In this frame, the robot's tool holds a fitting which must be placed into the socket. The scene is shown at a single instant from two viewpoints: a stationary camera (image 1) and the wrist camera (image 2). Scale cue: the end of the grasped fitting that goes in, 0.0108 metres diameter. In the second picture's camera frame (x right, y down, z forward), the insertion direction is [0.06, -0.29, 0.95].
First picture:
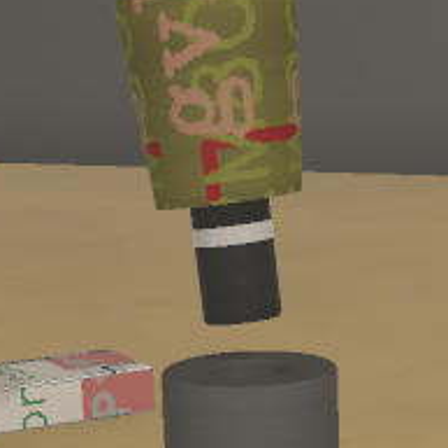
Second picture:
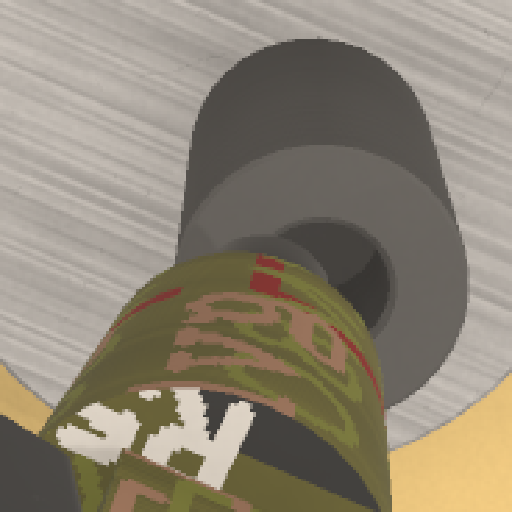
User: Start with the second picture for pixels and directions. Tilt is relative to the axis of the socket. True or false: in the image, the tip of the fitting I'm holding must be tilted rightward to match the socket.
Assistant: False
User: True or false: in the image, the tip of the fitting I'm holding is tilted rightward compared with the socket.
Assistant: True
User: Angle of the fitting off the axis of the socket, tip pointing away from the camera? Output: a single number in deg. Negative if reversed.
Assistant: -2.8
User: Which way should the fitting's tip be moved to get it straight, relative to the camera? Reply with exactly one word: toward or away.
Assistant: away
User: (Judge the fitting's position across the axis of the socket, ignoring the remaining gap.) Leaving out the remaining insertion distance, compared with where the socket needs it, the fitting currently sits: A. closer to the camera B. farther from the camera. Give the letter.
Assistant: A
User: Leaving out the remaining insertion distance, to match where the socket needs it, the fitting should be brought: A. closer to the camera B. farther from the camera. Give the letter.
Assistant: B
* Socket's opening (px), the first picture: [248, 368]
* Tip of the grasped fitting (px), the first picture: [243, 319]
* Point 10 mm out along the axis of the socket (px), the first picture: [246, 294]
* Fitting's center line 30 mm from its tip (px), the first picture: [216, 94]
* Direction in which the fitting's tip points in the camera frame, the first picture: [0.13, 0.97, 0.22]
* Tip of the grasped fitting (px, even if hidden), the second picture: [264, 297]
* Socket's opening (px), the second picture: [320, 289]
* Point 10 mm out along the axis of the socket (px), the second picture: [324, 332]
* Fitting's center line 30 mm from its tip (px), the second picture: [218, 471]
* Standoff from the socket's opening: 5.8 mm
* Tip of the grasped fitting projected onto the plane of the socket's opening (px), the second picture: [264, 273]
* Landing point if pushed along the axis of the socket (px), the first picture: [244, 361]
